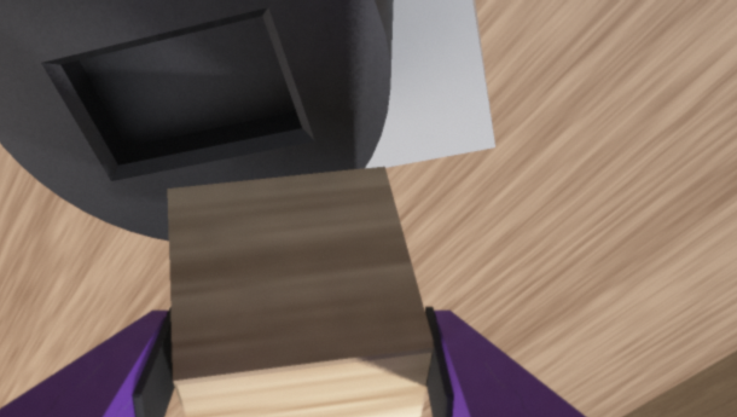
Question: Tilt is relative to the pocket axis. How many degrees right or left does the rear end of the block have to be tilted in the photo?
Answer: 14° left.

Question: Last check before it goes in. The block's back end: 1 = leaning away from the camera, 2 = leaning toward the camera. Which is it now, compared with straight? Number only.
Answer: 1

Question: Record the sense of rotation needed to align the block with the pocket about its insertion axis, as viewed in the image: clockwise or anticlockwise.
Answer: anticlockwise

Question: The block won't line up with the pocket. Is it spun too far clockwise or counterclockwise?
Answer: It's spun 16° too far clockwise.

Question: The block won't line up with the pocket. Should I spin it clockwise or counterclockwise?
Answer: Spin it 16° counterclockwise.

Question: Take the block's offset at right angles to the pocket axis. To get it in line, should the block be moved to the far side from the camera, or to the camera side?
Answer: To the camera side, 5.5 mm.

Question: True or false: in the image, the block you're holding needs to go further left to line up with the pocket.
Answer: True

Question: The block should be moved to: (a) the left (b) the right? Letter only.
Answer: a
